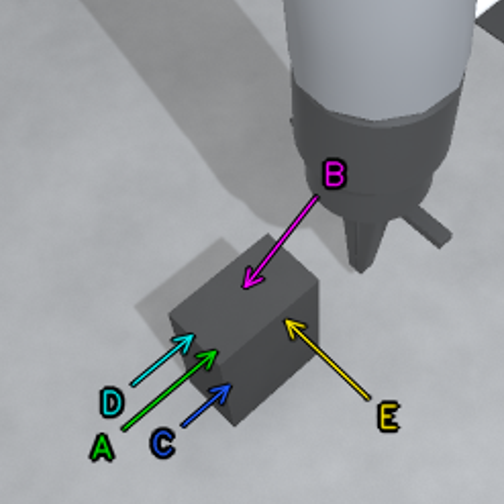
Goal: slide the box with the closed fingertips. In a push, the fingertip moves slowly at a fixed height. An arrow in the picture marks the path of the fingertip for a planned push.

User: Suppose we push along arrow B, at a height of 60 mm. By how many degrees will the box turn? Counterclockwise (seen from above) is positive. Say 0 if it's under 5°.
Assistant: 9

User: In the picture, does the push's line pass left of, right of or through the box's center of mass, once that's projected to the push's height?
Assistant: Left of it
